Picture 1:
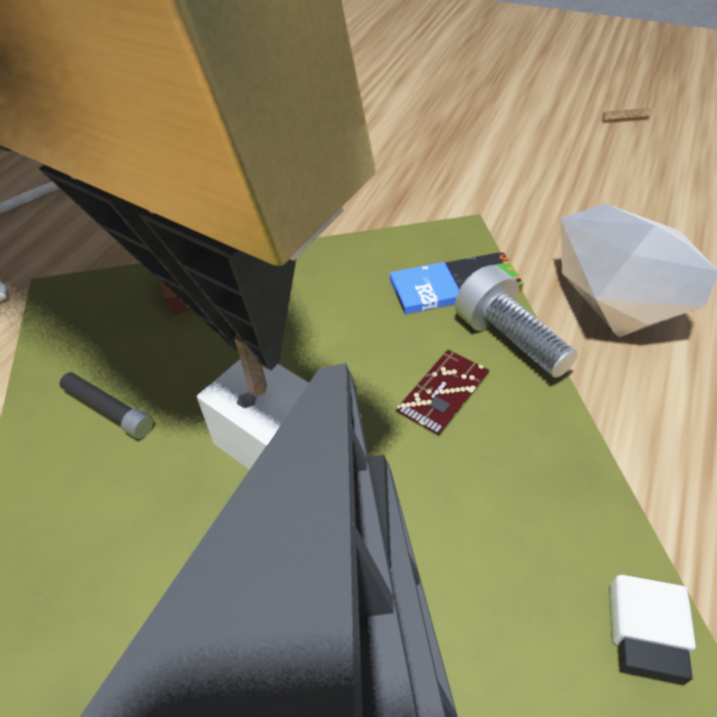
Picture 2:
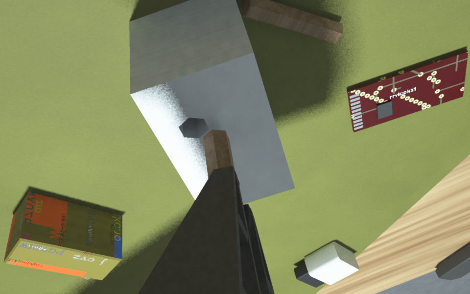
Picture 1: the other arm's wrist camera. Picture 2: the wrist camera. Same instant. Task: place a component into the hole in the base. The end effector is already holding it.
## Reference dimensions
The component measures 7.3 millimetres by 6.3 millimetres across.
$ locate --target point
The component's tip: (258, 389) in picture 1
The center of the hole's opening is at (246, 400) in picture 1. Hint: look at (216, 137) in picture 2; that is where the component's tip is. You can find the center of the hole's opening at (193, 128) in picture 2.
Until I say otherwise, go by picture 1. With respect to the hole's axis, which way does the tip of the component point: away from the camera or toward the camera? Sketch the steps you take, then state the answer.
If it were straight, the component would be seen about 40° from end-on
It's seen about 37° from end-on
Its tail end leans 40 - 37 = 3° toward the camera, so its tip points away from the camera
Final answer: Away
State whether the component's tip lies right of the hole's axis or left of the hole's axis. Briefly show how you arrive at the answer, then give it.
Tip at (258, 389), hole at (246, 400)
Gap along the axis ≈ 3.6 mm
Pushed straight in, it lands at (259, 395)
Its miss has a component of 14.3 px right
Scale that way ≈ 2.58 px/mm
Offset = 14.3 / 2.58 = 5.5 mm
Final answer: Right
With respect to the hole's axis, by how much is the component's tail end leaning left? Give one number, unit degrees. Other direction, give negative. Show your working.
Tip at (258, 389)
20 mm back along its center line: (250, 357)
If it were straight, that would be at (250, 355)
The difference has a component of 0.8 px left
At about 2.77 px/mm, that's 0.8 / 2.77 = 0.3 mm
Its tail end leans asin(0.3 / 20) = 1° that way, so its tip points right
Final answer: 1
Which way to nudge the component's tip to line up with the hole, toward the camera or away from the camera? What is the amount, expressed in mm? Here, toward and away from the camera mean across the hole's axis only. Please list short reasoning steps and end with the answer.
Picture 1: tip at (258, 389), hole at (246, 400)
Picture 2: tip at (216, 137), hole at (193, 128)
Let g be the gap along the axis, d the offset away from picture 1's camera, and s the offset to the right in picture 1
s ≈ 5.5 mm
In picture 1 it looks 2.9 mm out along the axis: 0.63 g + 0.78 d - 0.01 s = 2.9
In picture 2 it looks 3.3 mm out along the axis: 0.69 g - 0.67 d + 0.27 s = 3.3
Solving: g = 3.5 mm, d = 0.9 mm
Final answer: Toward, 0.9 mm
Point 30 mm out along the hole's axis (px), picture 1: (233, 349)
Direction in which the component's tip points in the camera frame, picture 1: [0.03, 0.62, 0.78]
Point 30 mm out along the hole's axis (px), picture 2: (207, 219)
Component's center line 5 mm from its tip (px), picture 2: (218, 151)
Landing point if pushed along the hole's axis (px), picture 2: (214, 128)
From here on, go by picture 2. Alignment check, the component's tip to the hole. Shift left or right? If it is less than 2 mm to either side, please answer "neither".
Left
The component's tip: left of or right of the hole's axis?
Right
